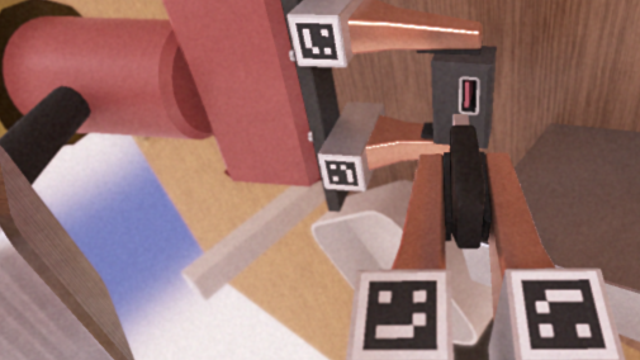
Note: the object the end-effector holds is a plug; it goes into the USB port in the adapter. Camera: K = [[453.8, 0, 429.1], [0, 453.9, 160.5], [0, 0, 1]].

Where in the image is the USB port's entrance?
(469, 96)
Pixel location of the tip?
(459, 131)
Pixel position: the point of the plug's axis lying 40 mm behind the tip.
(468, 209)
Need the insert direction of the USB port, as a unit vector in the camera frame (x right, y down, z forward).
[0.21, -0.59, 0.78]
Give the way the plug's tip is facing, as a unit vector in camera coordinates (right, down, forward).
[0.01, -0.52, 0.85]
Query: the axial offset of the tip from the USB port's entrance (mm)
19.0 mm
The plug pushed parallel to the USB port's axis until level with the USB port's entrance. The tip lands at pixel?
(468, 101)
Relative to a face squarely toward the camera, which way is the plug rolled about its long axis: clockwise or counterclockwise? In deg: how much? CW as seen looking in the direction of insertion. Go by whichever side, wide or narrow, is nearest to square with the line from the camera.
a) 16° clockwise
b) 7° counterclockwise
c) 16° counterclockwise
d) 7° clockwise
d
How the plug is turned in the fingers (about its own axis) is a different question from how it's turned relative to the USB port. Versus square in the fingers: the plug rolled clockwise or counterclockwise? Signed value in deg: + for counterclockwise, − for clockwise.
-1
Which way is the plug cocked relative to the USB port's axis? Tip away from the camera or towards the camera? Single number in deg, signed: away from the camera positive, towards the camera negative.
+8
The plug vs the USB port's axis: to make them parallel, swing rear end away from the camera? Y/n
Yes
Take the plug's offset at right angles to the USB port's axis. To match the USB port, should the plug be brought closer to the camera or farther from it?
Closer
